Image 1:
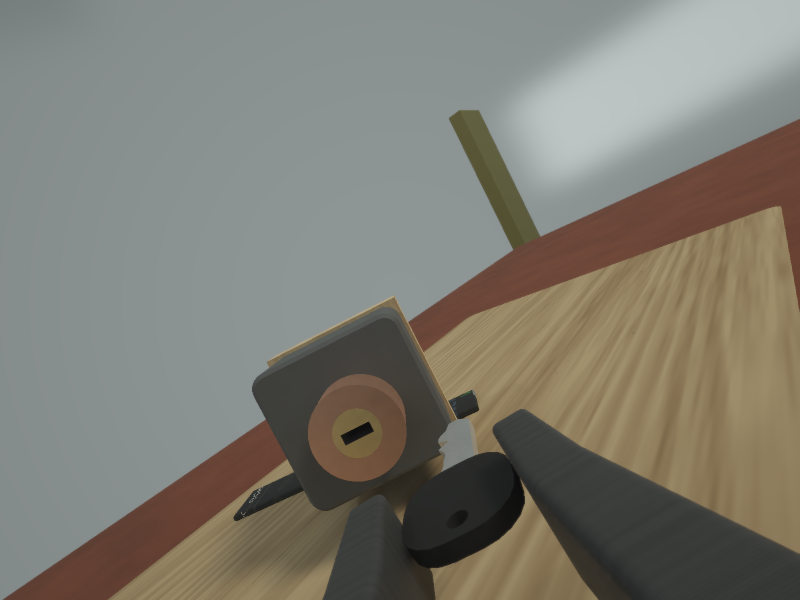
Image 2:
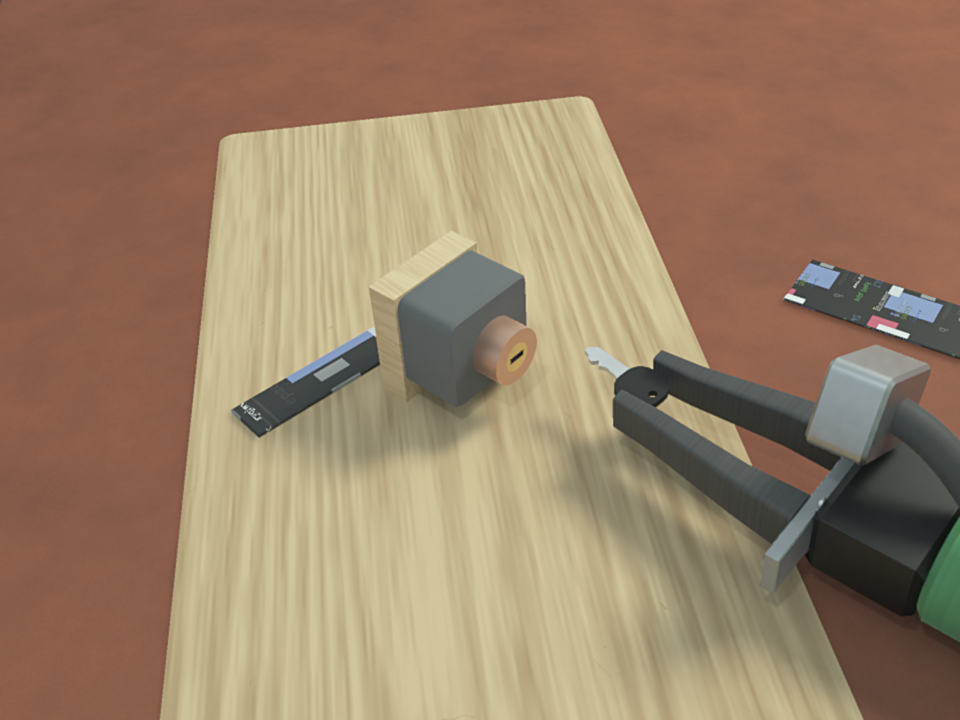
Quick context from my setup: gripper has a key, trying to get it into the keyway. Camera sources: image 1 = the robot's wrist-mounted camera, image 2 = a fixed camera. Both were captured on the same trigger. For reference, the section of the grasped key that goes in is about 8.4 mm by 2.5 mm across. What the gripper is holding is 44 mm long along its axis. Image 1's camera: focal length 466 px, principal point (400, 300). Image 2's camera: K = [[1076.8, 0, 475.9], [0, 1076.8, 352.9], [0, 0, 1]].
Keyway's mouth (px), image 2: (516, 357)
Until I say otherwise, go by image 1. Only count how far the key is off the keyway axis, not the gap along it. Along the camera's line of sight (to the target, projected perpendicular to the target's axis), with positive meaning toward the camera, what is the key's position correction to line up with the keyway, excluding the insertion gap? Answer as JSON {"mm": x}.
{"mm": -7.0}
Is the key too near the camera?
Yes
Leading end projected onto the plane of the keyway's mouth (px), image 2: (554, 333)
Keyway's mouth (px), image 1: (357, 433)
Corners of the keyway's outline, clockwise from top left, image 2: (510, 359), (523, 348), (523, 354), (510, 365)
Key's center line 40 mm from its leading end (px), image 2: (652, 396)
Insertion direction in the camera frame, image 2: [-0.75, -0.41, 0.53]
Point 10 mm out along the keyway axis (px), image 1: (354, 446)
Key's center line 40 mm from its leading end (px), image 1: (462, 528)
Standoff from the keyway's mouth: 0.0189 m
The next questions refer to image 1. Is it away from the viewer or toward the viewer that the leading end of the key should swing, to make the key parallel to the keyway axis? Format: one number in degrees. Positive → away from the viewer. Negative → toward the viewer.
5
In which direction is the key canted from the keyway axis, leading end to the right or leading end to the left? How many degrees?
Right, 6°
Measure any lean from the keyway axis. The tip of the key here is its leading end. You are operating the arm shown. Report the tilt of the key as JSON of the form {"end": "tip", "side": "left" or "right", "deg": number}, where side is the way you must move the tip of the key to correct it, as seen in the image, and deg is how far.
{"end": "tip", "side": "left", "deg": 6}
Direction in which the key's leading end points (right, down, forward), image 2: [-0.65, -0.50, 0.57]
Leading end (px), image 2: (586, 350)
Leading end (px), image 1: (455, 425)
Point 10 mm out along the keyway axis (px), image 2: (534, 366)
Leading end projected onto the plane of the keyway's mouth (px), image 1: (446, 404)
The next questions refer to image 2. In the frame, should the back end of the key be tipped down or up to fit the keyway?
up
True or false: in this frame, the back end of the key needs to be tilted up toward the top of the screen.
True
